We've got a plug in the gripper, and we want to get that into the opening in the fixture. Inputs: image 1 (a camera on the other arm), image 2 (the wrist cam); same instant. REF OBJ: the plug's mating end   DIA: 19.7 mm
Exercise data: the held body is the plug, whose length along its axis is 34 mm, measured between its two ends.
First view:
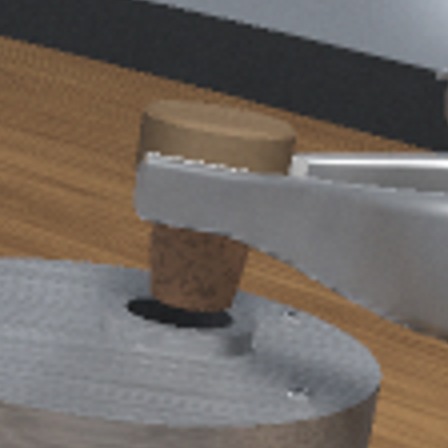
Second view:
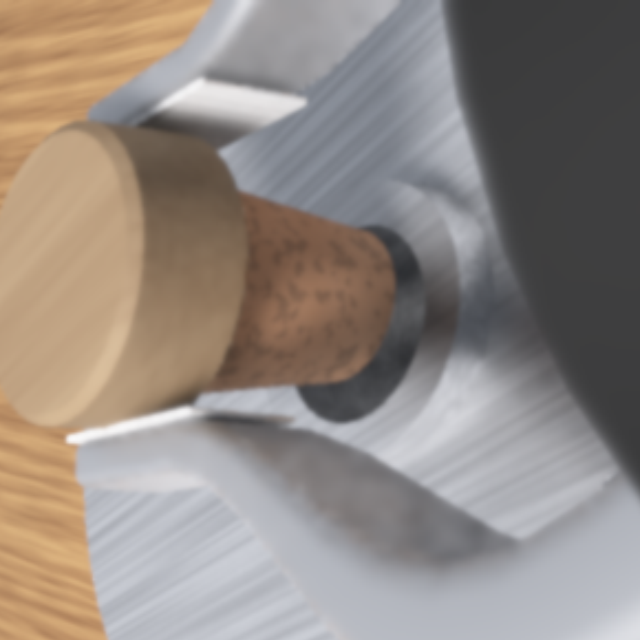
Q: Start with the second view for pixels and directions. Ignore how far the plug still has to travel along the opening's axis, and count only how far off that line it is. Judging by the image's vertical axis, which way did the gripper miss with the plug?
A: Up

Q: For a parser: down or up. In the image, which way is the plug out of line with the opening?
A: up

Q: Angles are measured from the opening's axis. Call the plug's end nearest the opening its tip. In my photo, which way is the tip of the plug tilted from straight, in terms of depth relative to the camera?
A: Away from the camera

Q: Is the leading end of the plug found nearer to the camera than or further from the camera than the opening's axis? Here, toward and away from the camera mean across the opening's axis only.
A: nearer

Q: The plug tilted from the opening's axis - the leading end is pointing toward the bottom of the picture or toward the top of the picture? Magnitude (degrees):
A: 0.6° up

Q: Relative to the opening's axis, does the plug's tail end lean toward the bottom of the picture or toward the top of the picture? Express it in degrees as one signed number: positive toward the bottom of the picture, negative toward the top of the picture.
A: 0.6
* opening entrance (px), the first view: [180, 312]
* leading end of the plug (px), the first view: [191, 298]
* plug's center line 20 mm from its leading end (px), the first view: [208, 192]
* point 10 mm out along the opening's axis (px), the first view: [187, 259]
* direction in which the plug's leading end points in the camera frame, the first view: [-0.15, 0.95, 0.28]
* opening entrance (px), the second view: [352, 325]
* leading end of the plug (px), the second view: [339, 306]
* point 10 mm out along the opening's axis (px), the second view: [272, 317]
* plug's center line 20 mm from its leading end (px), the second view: [175, 289]
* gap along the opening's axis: 2.7 mm
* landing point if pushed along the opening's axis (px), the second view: [360, 308]
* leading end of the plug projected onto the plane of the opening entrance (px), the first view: [189, 312]
